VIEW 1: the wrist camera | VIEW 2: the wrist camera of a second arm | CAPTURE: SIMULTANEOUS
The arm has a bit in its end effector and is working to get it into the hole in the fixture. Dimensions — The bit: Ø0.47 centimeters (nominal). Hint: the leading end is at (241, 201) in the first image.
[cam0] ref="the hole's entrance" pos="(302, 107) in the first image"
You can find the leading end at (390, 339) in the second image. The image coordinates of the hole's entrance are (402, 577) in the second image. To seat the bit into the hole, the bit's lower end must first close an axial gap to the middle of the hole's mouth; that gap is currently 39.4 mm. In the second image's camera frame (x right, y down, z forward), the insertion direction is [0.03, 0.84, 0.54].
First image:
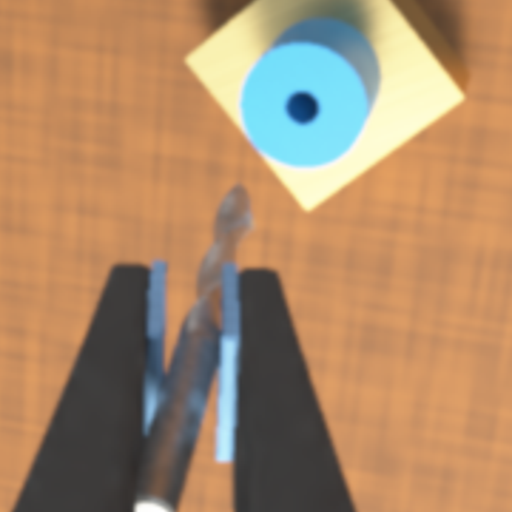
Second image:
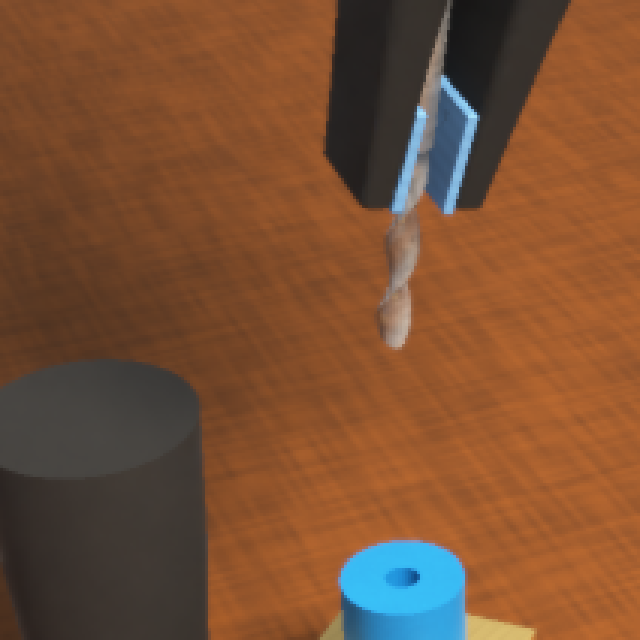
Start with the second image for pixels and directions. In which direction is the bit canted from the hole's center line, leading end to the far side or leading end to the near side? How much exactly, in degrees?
far side, 7°

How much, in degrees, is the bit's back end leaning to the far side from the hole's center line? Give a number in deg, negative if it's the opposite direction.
-7

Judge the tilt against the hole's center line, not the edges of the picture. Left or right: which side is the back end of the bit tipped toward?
Right

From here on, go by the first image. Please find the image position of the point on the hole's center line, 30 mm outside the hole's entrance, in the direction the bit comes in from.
(258, 175)

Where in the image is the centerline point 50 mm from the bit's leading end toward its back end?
(159, 482)

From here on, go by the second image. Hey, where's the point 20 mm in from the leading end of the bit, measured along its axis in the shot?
(405, 213)

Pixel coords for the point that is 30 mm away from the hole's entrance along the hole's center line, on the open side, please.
(393, 398)

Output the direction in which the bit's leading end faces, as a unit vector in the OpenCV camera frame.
[-0.11, 0.76, 0.63]

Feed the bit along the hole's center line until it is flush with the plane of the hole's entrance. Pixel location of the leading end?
(402, 577)

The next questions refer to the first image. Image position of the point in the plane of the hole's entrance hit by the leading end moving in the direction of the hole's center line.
(302, 107)

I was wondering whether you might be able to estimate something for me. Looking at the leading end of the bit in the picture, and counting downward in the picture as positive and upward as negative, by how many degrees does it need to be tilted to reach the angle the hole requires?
+10°

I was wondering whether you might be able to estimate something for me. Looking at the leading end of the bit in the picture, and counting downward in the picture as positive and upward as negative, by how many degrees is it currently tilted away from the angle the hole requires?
-10°
